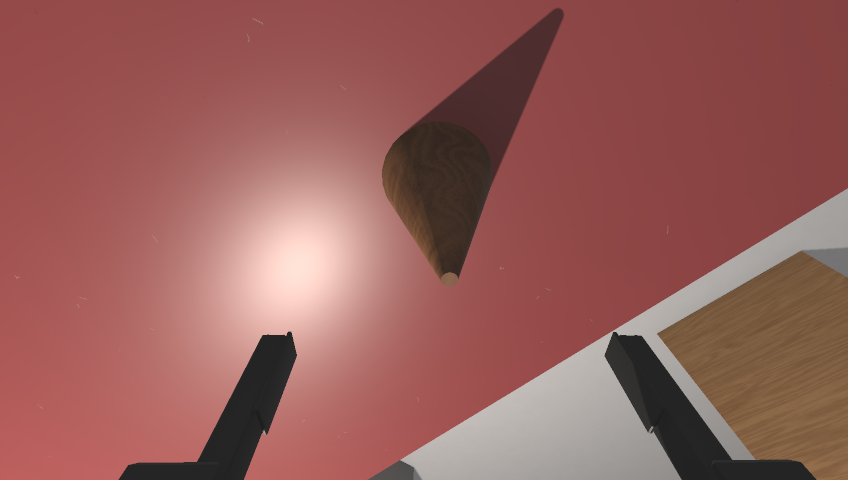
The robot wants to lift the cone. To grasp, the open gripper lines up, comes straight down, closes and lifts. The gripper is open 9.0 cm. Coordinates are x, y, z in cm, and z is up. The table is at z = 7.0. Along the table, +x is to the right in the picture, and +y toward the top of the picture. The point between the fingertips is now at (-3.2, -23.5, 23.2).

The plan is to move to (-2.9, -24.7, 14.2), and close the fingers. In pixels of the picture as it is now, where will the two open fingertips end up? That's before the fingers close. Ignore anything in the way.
(356, 230) and (529, 231)

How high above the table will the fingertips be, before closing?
7.2 cm

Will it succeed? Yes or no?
Yes
